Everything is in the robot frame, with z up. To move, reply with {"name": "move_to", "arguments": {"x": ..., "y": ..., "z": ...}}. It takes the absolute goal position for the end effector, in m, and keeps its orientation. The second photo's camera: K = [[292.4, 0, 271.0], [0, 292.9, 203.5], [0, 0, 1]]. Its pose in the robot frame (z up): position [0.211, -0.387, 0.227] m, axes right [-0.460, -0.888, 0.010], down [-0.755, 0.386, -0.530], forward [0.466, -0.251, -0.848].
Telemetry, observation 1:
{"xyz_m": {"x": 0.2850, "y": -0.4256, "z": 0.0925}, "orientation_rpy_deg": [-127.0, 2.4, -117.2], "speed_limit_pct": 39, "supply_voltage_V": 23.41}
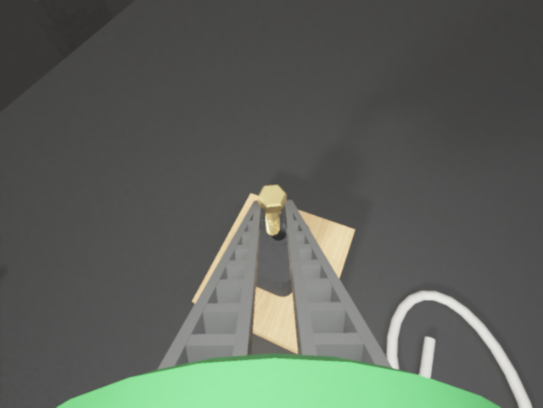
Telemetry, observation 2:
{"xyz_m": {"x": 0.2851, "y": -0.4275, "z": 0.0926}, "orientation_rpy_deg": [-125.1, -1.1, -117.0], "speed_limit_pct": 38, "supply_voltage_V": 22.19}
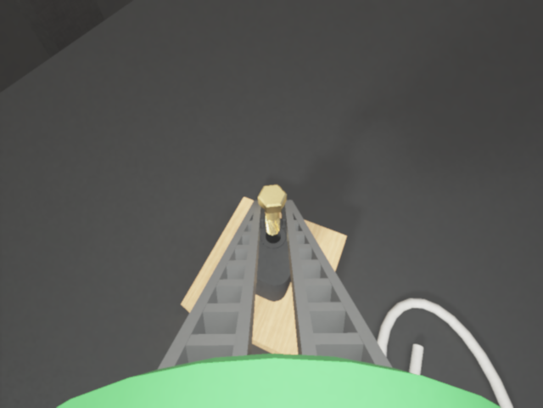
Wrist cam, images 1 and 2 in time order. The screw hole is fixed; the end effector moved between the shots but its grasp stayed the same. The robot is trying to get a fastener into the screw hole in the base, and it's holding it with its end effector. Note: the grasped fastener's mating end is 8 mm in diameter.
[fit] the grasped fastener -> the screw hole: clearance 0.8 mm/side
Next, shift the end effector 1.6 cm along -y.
{"name": "move_to", "arguments": {"x": 0.2851, "y": -0.4435, "z": 0.0926}}
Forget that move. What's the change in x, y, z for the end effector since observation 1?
{"x": 0.0001, "y": -0.0019, "z": 0.0001}
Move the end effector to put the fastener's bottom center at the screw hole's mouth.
{"name": "move_to", "arguments": {"x": 0.2821, "y": -0.4262, "z": 0.0898}}
